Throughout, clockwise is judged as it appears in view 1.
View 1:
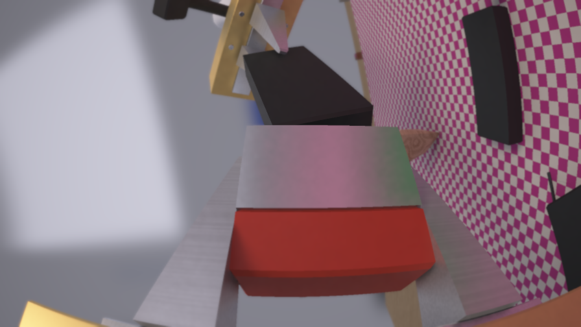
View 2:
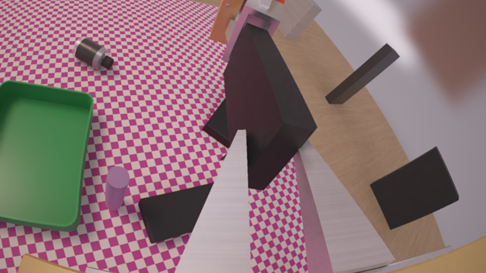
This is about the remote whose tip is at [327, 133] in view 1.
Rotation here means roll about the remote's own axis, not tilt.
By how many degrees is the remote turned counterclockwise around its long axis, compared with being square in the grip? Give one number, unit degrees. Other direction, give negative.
24
